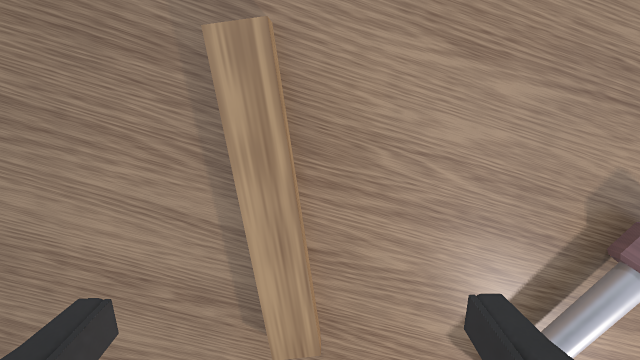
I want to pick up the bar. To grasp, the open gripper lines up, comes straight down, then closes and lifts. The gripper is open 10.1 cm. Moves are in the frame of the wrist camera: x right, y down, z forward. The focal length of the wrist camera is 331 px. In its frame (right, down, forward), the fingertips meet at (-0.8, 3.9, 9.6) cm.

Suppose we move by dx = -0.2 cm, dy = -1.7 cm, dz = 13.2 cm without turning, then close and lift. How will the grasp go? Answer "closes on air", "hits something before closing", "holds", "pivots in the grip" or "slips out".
holds

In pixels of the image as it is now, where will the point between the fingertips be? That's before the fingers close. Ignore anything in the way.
(304, 211)

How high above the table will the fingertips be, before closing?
1.0 cm

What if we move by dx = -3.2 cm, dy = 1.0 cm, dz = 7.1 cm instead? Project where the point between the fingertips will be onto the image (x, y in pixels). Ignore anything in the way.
(239, 276)

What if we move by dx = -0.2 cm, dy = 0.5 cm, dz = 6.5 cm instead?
(299, 268)

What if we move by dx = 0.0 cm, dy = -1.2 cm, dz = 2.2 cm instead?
(297, 255)

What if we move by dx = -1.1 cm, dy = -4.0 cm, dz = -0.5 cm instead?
(250, 176)

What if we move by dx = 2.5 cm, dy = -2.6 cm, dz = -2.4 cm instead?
(397, 239)

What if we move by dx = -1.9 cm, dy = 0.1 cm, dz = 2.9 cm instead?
(249, 285)
